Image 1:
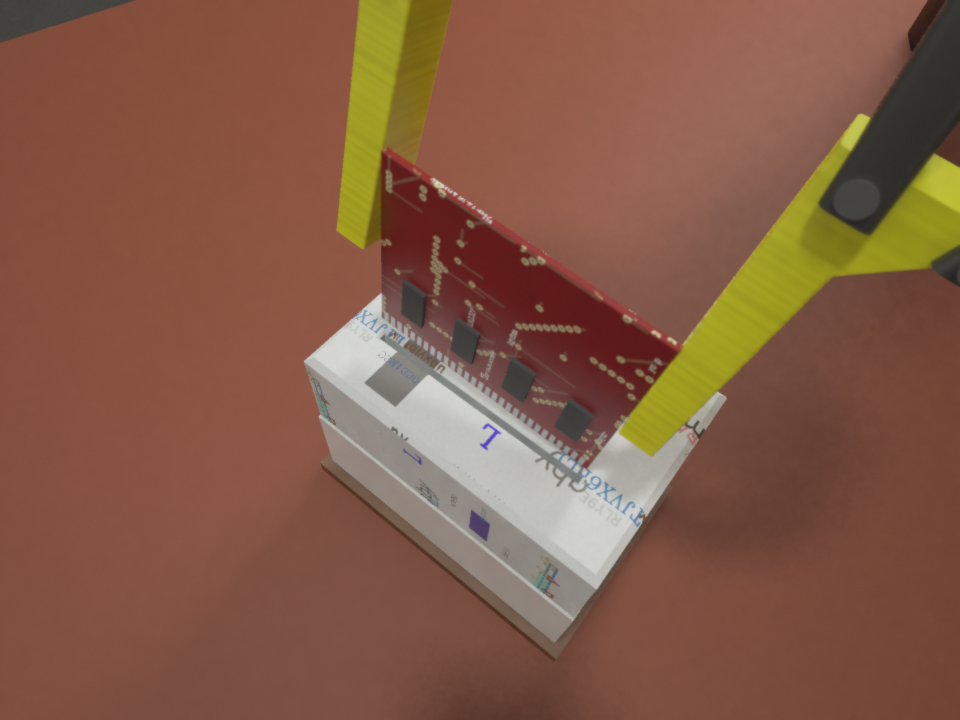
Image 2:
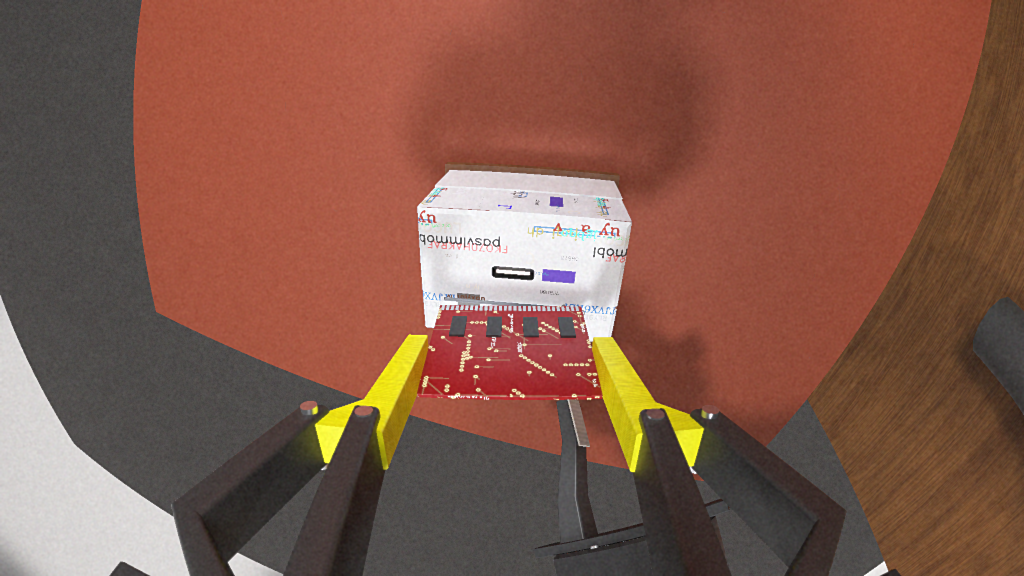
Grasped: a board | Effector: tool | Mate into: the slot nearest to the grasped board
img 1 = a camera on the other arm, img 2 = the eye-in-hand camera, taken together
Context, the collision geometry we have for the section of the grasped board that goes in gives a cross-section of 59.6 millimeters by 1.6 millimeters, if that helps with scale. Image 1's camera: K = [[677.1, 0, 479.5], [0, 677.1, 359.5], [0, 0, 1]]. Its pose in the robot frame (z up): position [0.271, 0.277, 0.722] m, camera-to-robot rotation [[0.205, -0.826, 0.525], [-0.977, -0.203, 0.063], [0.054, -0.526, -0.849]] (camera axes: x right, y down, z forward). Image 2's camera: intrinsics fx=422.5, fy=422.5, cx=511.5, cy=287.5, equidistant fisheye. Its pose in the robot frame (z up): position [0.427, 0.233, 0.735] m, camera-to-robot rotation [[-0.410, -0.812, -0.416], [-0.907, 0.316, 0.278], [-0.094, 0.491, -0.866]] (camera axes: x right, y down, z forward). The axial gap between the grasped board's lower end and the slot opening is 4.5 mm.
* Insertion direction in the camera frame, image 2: [0.09, -0.49, 0.87]
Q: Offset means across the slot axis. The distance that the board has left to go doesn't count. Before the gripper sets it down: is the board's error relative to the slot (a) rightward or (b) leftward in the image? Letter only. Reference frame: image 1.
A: a
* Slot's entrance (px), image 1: (475, 403)
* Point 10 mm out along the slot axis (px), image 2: (509, 318)
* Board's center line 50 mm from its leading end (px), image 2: (509, 389)
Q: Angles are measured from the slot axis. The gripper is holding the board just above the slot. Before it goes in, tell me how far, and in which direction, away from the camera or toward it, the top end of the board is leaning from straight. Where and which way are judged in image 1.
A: 3 degrees, toward the camera
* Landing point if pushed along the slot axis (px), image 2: (511, 301)
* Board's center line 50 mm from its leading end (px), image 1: (520, 257)
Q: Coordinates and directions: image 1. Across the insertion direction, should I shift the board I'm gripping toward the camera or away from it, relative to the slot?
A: I should shift it toward the camera.
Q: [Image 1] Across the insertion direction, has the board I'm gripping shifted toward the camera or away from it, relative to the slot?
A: It has shifted away from the camera.
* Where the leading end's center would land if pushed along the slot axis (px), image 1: (481, 397)
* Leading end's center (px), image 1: (482, 388)
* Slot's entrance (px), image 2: (511, 305)
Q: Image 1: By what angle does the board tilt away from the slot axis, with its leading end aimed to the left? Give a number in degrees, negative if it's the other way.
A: 4
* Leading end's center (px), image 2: (510, 307)
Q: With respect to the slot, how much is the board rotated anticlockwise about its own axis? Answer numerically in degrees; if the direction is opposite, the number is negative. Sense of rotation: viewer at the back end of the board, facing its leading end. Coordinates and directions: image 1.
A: 2
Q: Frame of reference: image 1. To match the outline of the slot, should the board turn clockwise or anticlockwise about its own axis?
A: Clockwise
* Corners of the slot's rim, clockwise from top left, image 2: (445, 297), (579, 308), (578, 312), (445, 301)
